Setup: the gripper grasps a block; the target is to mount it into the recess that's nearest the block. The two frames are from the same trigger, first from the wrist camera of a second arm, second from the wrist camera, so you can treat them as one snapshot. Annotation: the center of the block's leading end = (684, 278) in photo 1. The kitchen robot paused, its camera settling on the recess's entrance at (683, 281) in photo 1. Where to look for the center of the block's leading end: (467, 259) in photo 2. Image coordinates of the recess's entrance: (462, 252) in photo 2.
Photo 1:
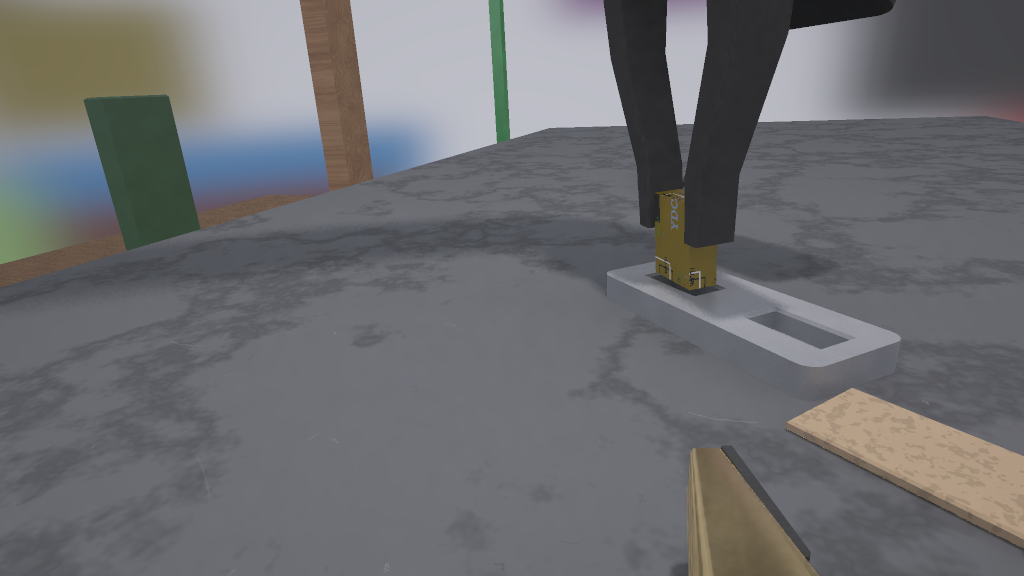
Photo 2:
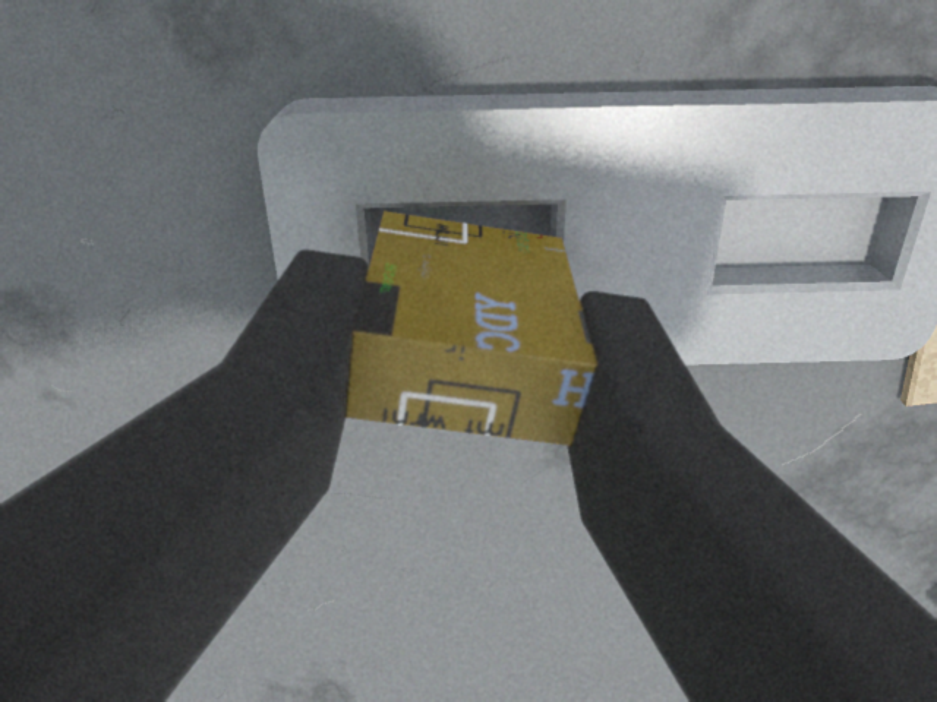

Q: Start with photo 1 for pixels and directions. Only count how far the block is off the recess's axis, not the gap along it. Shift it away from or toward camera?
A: Away

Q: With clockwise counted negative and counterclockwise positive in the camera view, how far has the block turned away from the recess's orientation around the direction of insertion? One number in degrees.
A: -10°

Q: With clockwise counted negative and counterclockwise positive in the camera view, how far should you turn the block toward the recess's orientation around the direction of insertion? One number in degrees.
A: +10°

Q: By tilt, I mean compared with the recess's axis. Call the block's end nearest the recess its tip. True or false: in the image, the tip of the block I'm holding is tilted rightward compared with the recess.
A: True

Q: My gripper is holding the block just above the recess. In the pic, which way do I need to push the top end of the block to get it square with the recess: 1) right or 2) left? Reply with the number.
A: 1

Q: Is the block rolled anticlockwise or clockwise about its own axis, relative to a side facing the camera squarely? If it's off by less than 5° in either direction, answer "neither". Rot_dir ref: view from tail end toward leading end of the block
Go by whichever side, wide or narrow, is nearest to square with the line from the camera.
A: Anticlockwise
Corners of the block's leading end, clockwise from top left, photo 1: (655, 272), (680, 267), (716, 285), (689, 290)
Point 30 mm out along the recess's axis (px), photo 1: (688, 201)
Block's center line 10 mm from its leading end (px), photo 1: (684, 252)
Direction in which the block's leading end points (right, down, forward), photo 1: [0.10, 0.94, 0.33]
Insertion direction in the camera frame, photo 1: [0.05, 0.94, 0.33]
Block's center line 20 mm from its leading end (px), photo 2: (467, 335)
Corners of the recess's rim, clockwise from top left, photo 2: (363, 210), (558, 206), (554, 292), (371, 296)
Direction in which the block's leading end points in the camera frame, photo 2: [0.00, -0.53, 0.85]
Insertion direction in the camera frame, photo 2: [-0.02, -0.50, 0.87]
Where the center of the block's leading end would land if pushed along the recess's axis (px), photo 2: (467, 255)
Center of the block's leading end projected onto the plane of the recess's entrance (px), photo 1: (684, 282)
